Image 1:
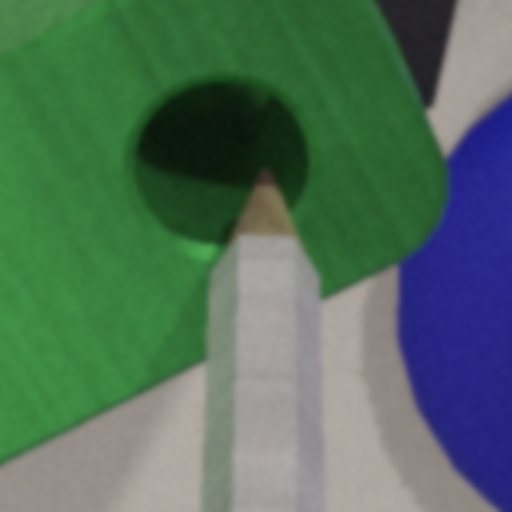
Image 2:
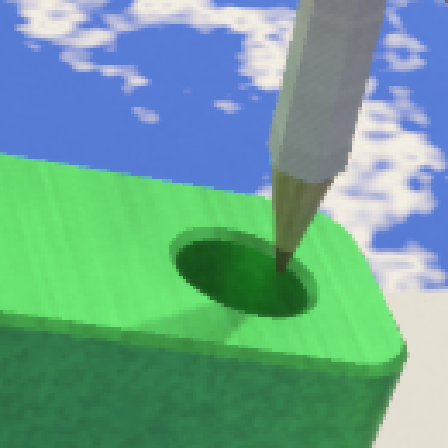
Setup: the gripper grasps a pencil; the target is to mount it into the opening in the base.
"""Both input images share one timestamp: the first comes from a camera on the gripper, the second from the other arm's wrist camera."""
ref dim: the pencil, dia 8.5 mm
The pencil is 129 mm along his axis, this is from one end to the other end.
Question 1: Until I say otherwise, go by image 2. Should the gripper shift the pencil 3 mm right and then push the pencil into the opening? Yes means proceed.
No. That move goes the wrong way. Tilt the pencil's back end 5.6° right and 10.5° away from the camera, pivoting on its leading end. Move the pencil 3 mm left. Then slide it straight in.
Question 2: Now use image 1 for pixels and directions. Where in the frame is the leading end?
(265,174)
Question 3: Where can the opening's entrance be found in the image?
(222,168)
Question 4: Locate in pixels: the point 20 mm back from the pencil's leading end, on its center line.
(264,311)
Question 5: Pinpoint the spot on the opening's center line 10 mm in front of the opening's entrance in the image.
(230,212)
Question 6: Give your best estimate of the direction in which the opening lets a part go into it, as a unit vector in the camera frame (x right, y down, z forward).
[-0.01, -0.34, 0.94]
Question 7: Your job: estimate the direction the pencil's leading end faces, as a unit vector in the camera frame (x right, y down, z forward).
[0.07, -0.51, 0.86]
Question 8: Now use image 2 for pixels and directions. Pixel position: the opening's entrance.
(244,271)
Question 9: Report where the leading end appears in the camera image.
(279,271)
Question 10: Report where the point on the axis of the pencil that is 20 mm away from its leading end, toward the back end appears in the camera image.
(315,119)
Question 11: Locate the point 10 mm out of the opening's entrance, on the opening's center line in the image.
(273,191)
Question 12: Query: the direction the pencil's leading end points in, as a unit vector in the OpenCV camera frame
[-0.15, 0.85, 0.50]
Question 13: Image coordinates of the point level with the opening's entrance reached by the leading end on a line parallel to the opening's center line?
(275,284)
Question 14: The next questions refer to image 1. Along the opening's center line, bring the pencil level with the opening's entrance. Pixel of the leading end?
(264,167)
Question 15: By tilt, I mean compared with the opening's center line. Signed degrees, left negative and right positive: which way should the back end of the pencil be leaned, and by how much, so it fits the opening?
+6.8°
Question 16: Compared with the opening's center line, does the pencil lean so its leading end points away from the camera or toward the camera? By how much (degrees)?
9.7° toward
